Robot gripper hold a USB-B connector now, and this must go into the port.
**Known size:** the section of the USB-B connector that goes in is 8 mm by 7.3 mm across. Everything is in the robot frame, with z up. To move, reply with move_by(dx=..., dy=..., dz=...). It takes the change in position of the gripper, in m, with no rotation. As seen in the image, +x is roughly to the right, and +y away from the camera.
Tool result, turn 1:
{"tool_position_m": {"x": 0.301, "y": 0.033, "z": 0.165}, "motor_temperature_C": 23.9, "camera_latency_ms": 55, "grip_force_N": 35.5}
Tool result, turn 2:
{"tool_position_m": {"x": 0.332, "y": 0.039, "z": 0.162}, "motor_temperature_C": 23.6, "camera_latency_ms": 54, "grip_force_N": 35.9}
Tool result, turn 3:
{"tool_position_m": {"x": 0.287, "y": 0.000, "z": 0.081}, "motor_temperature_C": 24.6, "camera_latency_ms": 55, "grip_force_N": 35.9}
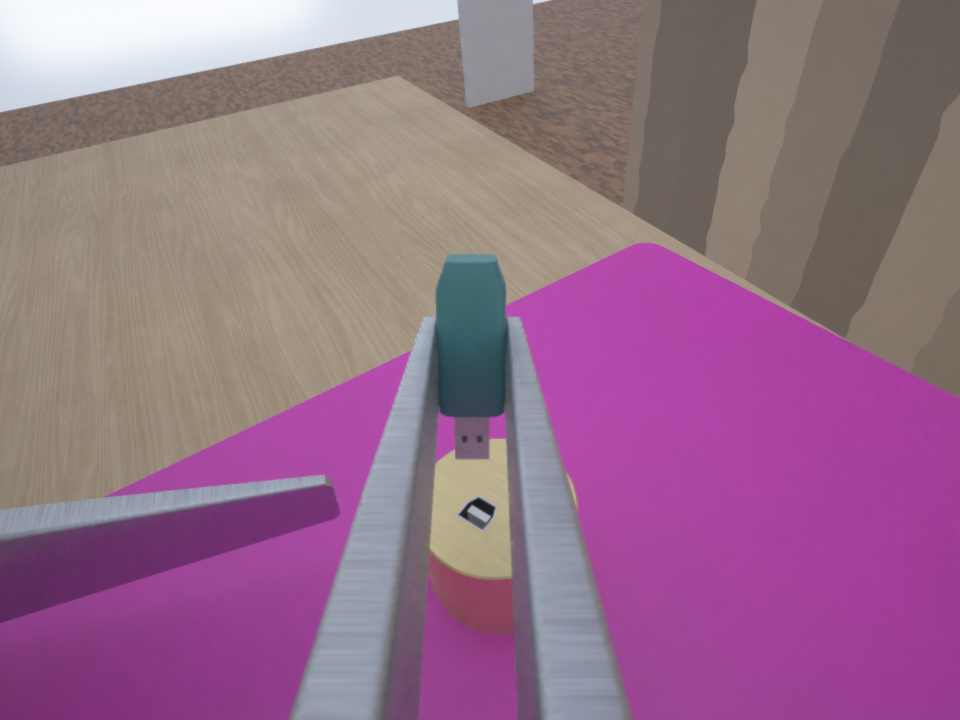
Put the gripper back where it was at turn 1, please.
move_by(dx=0.014, dy=0.033, dz=0.084)

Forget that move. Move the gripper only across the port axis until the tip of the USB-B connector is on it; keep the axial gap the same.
move_by(dx=-0.001, dy=0.000, dz=0.000)

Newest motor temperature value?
24.6 C
